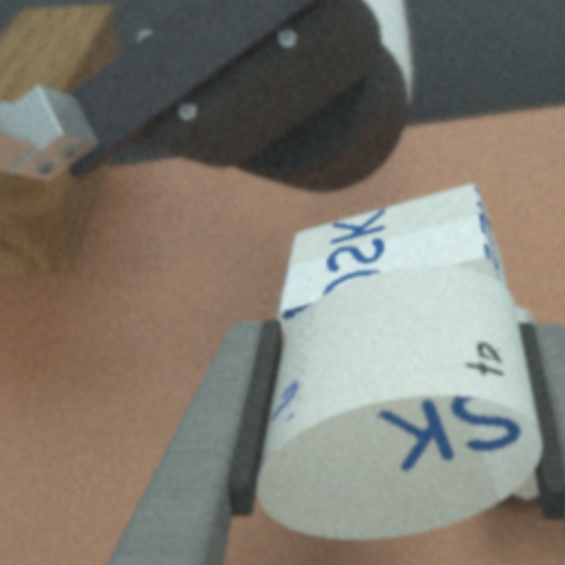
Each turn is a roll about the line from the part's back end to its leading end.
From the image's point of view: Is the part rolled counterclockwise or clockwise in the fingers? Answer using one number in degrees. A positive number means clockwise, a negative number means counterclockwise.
-18
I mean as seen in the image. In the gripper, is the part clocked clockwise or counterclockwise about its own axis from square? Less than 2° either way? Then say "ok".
Counterclockwise
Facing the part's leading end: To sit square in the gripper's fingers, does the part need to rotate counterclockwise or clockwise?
Counterclockwise
